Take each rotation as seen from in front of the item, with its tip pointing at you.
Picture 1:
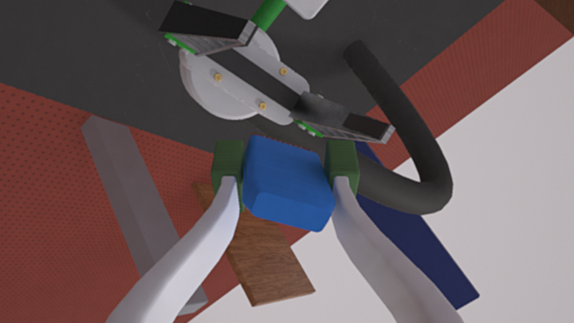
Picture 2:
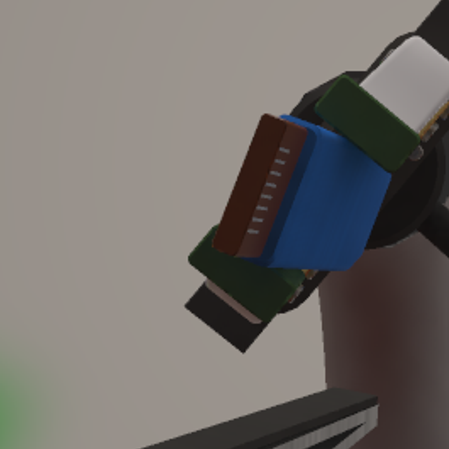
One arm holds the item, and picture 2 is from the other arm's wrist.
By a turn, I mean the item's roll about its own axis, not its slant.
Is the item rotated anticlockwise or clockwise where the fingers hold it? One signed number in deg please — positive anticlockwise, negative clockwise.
+18.9
